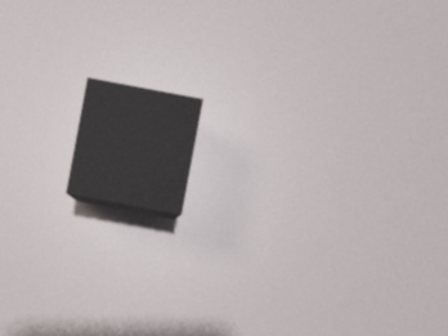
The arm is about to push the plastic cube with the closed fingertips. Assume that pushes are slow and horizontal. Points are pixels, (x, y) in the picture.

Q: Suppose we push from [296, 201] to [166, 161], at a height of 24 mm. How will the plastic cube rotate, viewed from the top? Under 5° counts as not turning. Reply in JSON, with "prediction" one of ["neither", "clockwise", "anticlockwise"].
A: {"prediction": "neither"}
